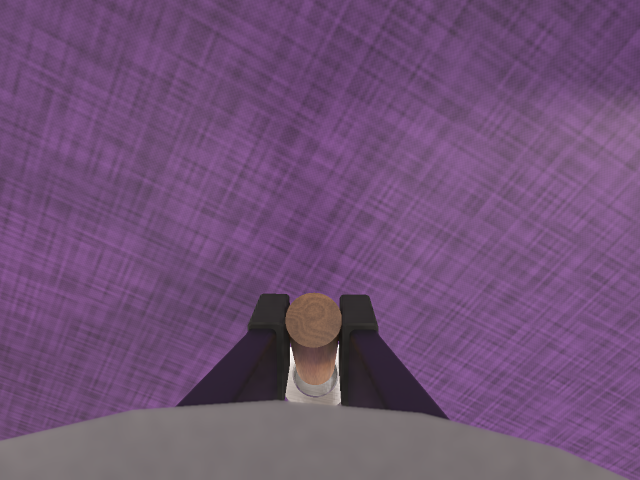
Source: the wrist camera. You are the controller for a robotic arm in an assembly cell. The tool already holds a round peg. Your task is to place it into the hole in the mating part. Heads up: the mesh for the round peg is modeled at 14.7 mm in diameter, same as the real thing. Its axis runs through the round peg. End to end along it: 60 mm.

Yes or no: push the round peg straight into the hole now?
Yes. It's lined up and straight, so guide it straight in.
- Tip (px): [315, 365]
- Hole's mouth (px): [315, 372]
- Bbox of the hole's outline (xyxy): [294, 351, 337, 395]
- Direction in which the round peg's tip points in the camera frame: [0.00, 0.46, 0.89]
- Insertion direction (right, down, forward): [0.00, 0.46, 0.89]
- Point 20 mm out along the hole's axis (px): [315, 362]
